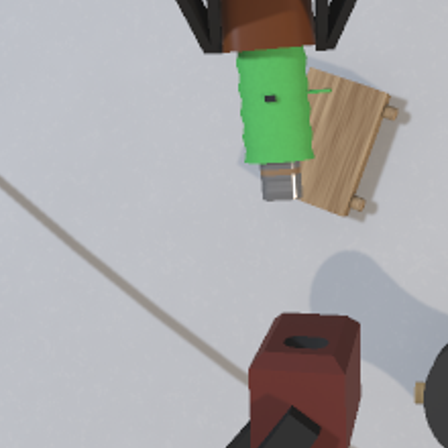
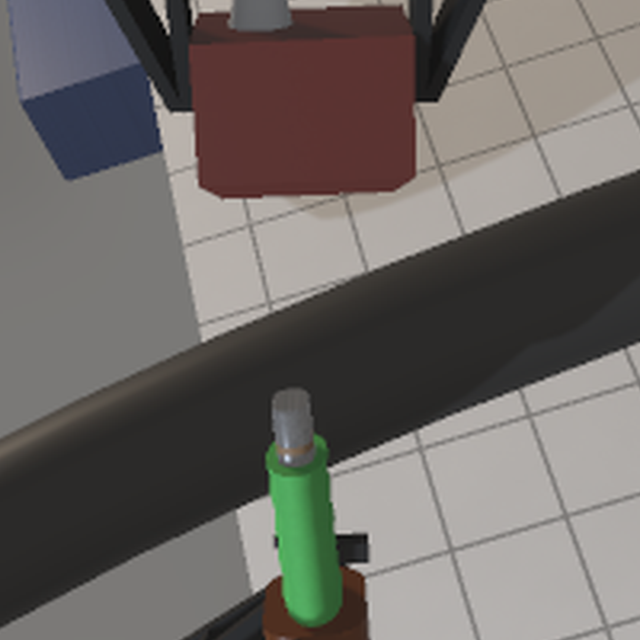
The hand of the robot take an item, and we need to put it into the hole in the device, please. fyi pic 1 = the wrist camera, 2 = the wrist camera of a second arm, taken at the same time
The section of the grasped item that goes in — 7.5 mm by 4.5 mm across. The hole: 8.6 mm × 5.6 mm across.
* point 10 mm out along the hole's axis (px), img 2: [272, 256]
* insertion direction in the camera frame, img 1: [0.03, 0.99, 0.17]

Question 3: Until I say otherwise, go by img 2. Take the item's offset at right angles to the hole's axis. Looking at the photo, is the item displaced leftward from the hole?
No

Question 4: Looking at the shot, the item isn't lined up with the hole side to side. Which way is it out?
Right
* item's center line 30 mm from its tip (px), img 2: [316, 615]
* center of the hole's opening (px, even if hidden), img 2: [268, 178]
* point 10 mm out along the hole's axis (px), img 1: [304, 291]

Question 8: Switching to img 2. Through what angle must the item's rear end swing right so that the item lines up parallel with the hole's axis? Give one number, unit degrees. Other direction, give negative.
-4

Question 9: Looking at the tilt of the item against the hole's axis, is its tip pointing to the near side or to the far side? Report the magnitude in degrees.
far side, 4°

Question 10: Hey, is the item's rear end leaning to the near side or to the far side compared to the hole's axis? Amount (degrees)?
near side, 4°
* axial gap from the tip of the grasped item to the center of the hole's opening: 27 mm
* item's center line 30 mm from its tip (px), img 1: [269, 37]
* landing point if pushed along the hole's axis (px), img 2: [279, 188]
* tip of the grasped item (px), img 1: [282, 198]

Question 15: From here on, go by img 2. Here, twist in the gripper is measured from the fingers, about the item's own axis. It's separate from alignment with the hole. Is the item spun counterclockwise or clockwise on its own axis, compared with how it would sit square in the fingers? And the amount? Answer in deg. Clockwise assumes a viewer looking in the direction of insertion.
clockwise, 10°
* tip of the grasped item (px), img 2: [289, 399]
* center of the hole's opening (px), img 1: [306, 342]

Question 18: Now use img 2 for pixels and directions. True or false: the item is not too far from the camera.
True
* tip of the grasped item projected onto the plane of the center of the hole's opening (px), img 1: [286, 338]
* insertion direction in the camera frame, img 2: [-0.04, -0.94, -0.33]
